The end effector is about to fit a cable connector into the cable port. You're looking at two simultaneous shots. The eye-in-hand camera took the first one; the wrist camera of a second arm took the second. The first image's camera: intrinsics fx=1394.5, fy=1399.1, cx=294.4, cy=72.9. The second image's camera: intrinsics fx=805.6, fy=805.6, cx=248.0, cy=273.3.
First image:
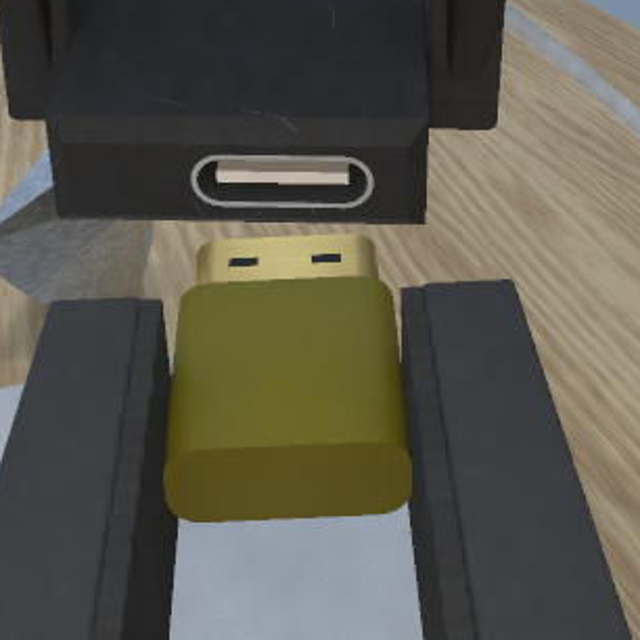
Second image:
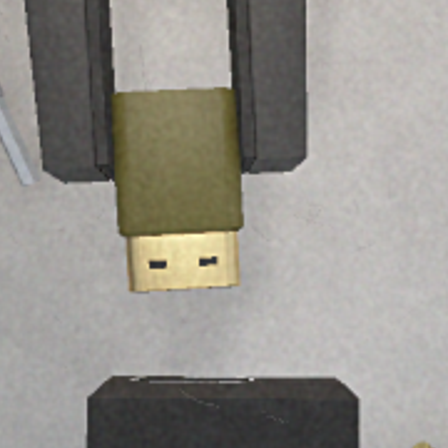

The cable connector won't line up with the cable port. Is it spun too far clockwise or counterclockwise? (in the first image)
It's spun 2° too far counterclockwise.
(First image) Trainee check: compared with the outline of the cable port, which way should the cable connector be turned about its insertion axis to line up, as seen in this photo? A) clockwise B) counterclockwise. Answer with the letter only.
A
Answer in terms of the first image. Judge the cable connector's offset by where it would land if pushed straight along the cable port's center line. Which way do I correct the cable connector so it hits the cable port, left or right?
left
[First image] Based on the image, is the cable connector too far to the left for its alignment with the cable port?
No
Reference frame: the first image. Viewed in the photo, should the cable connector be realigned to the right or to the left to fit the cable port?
Left
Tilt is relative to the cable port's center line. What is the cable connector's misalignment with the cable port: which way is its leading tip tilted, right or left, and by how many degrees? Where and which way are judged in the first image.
Left, 4 degrees
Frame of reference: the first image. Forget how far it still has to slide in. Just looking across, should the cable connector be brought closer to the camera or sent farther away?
farther away
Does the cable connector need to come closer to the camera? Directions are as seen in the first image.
No.
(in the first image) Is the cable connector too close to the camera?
Yes.
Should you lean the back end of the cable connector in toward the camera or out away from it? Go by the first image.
away
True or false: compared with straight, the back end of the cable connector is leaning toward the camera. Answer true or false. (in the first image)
true
